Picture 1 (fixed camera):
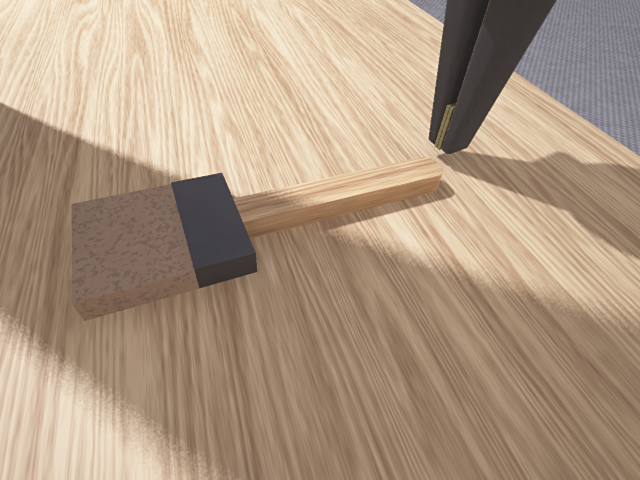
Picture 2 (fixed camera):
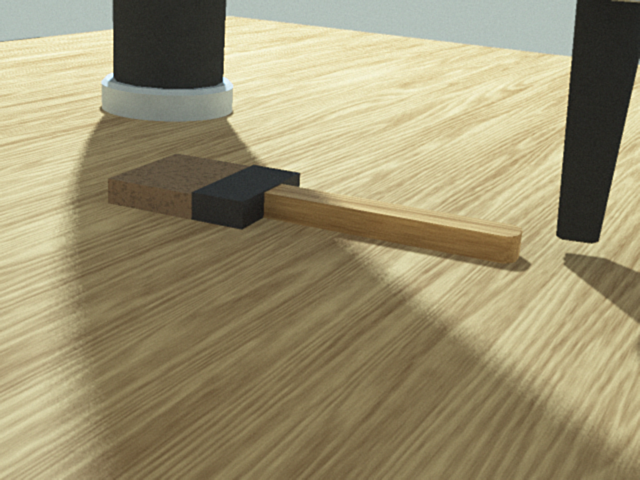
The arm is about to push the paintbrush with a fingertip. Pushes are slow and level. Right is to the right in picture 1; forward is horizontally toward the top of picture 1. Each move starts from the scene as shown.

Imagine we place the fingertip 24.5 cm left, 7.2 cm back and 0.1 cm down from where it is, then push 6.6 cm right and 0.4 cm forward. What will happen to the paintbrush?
It slides along with almost no turn.

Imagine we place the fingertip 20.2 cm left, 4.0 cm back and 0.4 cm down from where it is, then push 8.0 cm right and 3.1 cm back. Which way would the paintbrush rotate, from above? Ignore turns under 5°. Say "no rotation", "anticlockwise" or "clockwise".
anticlockwise

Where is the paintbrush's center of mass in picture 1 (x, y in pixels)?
(235, 219)
